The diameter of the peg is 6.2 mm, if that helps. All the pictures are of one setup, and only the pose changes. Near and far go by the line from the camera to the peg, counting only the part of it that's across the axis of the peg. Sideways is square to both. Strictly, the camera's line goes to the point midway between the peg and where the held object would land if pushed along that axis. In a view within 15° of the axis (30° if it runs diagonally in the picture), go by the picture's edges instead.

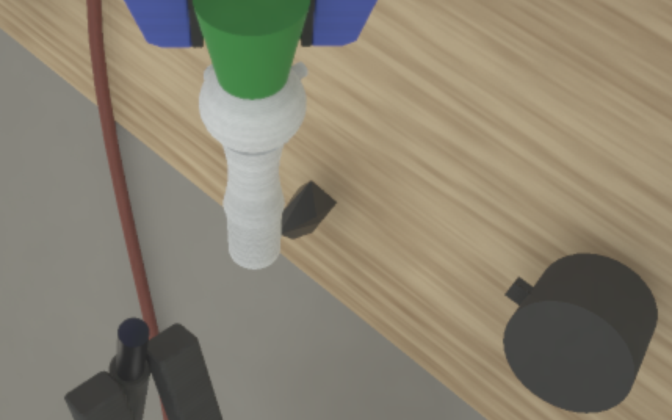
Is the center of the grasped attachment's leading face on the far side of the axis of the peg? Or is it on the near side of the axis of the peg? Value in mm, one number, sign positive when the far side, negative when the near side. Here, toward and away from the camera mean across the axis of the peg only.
+23.6
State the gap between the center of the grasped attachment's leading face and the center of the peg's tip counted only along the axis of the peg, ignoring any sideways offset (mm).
2.1

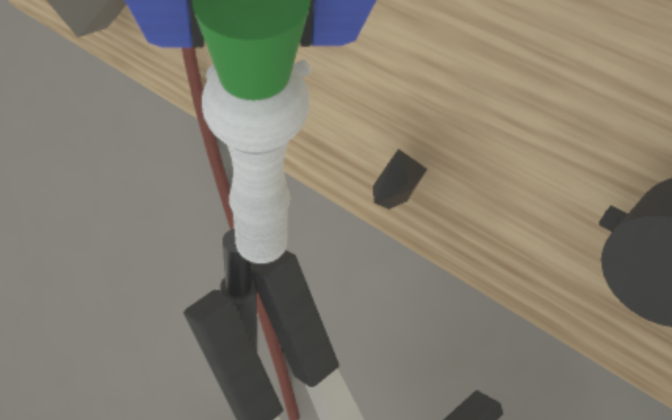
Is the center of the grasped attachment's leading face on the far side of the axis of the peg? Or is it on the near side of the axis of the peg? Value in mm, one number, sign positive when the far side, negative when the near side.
-4.1
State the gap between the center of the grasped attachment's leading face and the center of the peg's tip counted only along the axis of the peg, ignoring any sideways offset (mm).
5.6

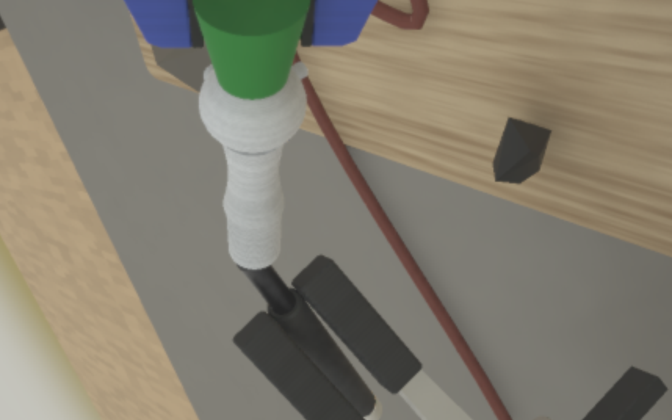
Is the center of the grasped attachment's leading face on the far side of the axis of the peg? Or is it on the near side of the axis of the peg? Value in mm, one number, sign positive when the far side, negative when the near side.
-2.4
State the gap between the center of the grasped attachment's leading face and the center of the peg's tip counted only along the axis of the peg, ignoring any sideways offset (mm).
4.8

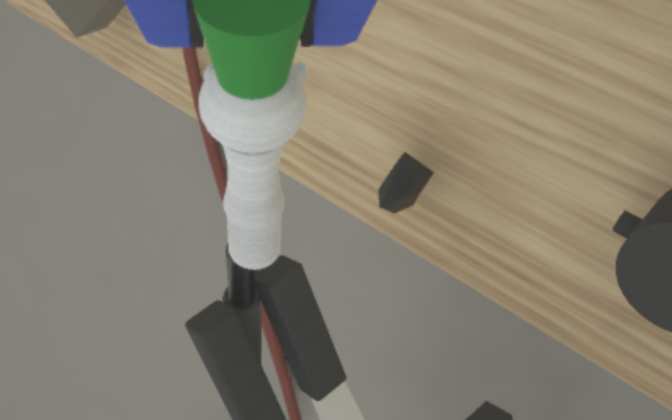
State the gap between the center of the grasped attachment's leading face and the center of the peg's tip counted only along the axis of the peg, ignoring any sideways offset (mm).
0.7

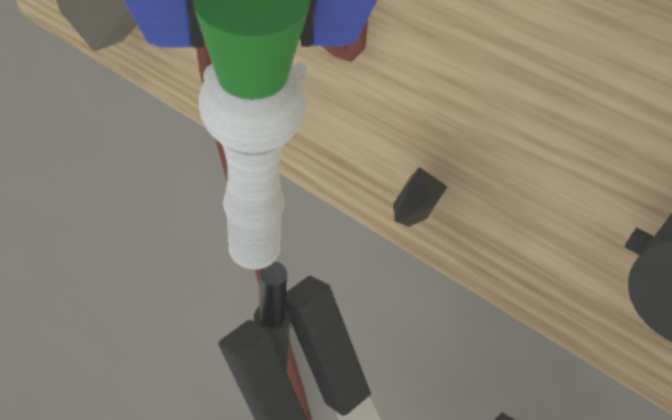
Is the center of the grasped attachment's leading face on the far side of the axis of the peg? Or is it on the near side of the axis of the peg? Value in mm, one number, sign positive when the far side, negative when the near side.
+0.5
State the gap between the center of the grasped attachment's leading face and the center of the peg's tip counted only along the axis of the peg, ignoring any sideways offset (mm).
9.6

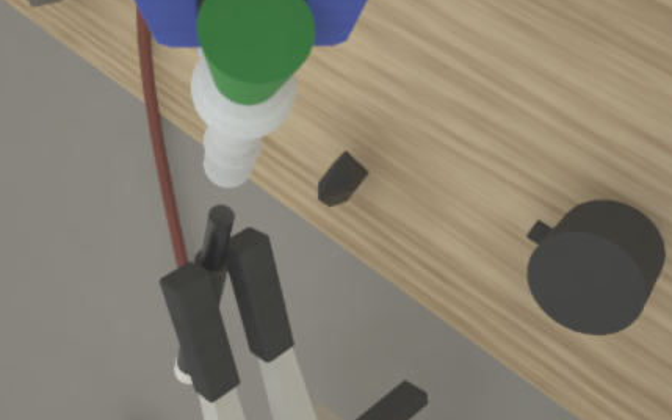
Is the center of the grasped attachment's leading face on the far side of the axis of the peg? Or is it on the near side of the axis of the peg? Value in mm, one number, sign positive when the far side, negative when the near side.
+4.8
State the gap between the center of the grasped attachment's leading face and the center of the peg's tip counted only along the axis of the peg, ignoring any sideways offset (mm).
13.0

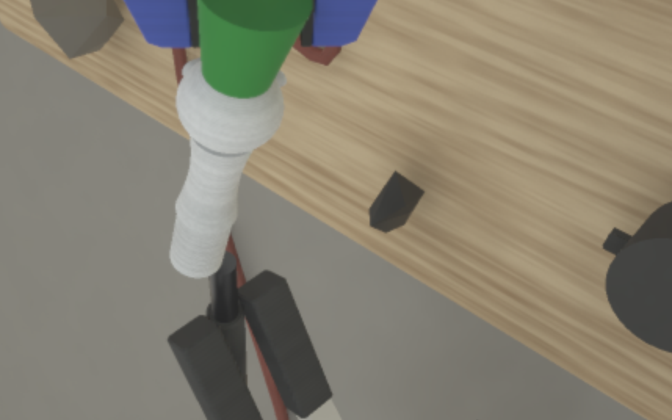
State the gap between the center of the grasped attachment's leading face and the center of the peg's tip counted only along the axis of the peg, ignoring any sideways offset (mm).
2.5
